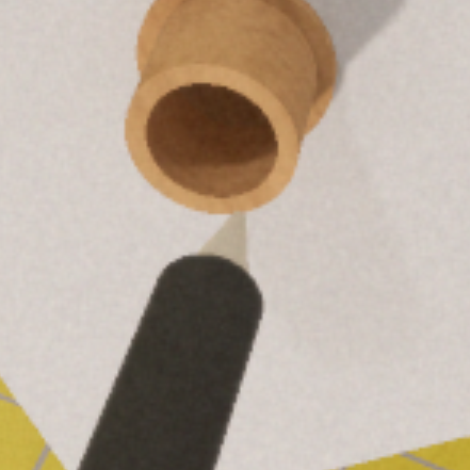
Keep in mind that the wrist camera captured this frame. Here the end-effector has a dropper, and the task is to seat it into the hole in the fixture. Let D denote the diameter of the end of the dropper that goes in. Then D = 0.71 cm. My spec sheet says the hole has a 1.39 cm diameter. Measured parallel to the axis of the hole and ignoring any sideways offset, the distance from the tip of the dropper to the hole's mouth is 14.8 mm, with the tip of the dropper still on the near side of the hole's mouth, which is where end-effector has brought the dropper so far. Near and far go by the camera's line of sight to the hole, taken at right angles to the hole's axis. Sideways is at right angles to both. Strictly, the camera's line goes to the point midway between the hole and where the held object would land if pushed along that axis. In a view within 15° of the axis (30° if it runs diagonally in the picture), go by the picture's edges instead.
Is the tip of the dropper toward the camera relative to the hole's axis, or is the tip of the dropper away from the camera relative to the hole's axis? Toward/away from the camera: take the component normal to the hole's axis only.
toward
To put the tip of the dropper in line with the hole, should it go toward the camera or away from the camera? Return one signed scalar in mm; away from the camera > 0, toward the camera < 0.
2.1
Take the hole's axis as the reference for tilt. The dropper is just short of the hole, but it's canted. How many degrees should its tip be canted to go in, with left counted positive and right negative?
+2.1°
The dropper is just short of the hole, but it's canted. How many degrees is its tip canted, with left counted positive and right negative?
-2.1°
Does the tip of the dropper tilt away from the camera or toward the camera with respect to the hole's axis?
away
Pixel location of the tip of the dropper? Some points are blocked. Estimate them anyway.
[239, 217]
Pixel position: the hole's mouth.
[211, 142]
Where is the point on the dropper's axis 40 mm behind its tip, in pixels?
[152, 455]
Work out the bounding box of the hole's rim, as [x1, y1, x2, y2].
[145, 83, 277, 197]
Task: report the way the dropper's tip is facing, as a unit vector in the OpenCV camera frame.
[0.00, -0.58, 0.81]
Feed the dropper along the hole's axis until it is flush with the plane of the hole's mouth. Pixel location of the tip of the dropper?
[261, 140]
